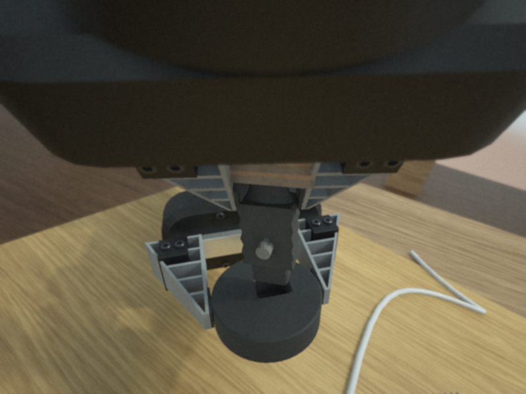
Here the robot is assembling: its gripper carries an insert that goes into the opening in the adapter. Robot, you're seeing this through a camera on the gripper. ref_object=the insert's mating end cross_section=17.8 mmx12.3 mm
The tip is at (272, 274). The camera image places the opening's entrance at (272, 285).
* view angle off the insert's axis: 47°
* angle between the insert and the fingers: 32°
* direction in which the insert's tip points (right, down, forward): [0.05, 0.88, 0.47]
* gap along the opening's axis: 9.6 mm
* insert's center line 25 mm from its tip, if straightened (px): (272, 235)
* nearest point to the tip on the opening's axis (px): (271, 272)
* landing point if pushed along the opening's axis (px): (272, 288)
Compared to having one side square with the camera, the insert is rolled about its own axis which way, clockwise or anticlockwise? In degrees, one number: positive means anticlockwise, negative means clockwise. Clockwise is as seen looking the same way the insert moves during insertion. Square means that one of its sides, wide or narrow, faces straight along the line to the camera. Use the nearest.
-16
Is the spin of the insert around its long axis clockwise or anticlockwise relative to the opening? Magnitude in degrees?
29° clockwise
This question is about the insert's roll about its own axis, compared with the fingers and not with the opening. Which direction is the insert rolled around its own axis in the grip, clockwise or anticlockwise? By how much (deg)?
17° clockwise
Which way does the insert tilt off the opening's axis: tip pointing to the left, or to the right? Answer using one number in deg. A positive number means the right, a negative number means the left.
2
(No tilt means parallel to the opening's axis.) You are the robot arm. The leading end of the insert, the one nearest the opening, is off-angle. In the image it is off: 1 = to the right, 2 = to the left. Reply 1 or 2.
1
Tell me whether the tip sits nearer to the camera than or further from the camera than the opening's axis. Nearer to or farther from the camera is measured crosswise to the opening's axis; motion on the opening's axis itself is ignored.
nearer
